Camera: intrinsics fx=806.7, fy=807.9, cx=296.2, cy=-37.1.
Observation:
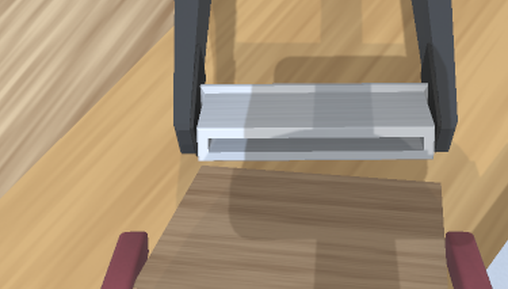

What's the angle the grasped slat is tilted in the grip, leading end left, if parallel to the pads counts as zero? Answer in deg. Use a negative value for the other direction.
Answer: -8

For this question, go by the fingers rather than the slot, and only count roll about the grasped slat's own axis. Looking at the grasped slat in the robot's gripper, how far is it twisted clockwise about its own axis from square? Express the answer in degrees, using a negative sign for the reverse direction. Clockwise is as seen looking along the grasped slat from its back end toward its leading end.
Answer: 0

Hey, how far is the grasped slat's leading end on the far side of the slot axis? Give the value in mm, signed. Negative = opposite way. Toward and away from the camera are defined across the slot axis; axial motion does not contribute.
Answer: -4.1

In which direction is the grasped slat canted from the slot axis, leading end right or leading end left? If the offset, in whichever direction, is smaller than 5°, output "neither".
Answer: Right

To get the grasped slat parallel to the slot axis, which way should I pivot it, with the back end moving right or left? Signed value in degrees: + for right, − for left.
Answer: 8

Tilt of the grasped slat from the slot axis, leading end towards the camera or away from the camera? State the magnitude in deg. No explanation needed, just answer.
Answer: Away, 6°

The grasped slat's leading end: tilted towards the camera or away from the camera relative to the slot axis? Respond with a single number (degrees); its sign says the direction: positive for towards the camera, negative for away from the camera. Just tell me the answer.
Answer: -6

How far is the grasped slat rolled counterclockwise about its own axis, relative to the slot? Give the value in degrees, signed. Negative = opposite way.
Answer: 0

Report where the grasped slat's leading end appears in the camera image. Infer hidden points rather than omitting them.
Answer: (318, 179)

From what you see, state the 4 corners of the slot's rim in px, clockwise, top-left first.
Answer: (207, 138), (424, 137), (423, 150), (208, 152)

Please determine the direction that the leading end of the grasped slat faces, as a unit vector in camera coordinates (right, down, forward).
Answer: [0.14, -0.20, 0.97]

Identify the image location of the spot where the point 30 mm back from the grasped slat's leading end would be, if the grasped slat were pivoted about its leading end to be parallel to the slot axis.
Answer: (323, 267)

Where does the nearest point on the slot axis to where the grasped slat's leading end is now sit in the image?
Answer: (318, 196)

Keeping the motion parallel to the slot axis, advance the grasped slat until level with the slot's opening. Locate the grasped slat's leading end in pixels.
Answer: (316, 130)
